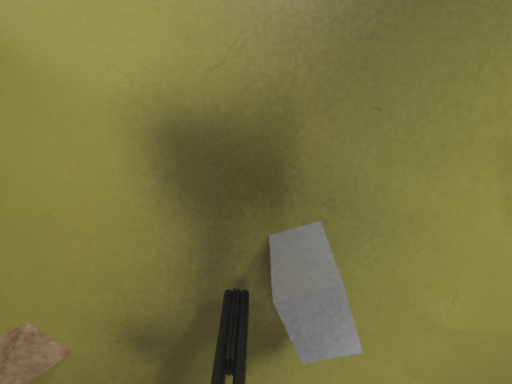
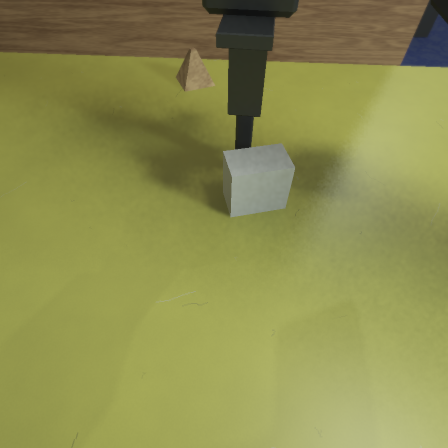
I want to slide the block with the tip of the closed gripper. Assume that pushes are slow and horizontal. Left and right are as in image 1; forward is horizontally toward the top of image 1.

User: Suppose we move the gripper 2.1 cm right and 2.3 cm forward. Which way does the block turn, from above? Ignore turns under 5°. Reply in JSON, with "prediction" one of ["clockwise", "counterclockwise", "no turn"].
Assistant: {"prediction": "clockwise"}

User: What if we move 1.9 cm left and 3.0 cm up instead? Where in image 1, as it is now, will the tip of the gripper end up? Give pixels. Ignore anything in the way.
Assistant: [181, 360]

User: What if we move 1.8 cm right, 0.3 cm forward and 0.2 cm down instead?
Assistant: [274, 288]

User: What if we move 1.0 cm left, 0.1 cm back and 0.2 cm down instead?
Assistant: [216, 295]

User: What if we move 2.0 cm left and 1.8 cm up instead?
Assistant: [185, 330]

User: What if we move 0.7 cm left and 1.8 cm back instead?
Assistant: [223, 321]

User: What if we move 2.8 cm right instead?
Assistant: [296, 297]

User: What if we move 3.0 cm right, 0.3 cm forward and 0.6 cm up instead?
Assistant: [301, 303]
